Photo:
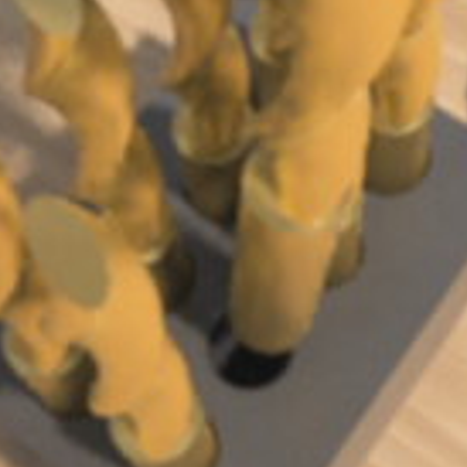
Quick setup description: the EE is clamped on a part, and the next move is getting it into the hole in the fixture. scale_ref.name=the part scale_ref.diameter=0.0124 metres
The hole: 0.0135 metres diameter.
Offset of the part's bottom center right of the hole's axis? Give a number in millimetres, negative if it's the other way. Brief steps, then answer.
Bottom at (269, 313), hole at (249, 344)
Gap along the axis ≈ 10.1 mm
Pushed straight in, it lands at (272, 331)
Its miss has a component of 25.3 px right
Scale that way ≈ 6.44 px/mm
Offset = 25.3 / 6.44 = 3.9 mm
=> +3.9

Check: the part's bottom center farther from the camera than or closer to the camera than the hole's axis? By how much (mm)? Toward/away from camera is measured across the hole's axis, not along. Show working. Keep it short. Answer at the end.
Bottom at (269, 313), hole at (249, 344)
Gap along the axis ≈ 10.1 mm
Pushed straight in, it lands at (272, 331)
Its miss has a component of 8.9 px farther from the camera
Scale that way ≈ 6.36 px/mm
Offset = 8.9 / 6.36 = 1.4 mm
=> 1.4 mm farther

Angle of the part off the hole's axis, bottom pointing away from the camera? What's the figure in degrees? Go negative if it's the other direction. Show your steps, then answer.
Bottom at (269, 313)
50 mm back along its center line: (295, 191)
If it were straight, that would be at (252, 189)
The difference has a component of 8.5 px closer to the camera
At about 8.12 px/mm, that's 8.5 / 8.12 = 1.0 mm
Its tail end leans asin(1.0 / 50) = 1° that way, so its bottom points farther from the camera
=> +1

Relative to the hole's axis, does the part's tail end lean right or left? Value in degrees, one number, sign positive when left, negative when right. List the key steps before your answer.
Bottom at (269, 313)
50 mm back along its center line: (295, 191)
If it were straight, that would be at (252, 189)
The difference has a component of 41.4 px right
At about 8.66 px/mm, that's 41.4 / 8.66 = 4.8 mm
Its tail end leans asin(4.8 / 50) = 6° that way, so its bottom points left
=> -6

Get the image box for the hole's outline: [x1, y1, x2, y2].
[205, 302, 292, 388]

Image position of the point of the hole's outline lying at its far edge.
(242, 303)

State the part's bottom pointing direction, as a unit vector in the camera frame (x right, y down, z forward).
[-0.05, 0.46, 0.88]

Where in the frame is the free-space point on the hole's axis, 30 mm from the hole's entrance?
(237, 286)
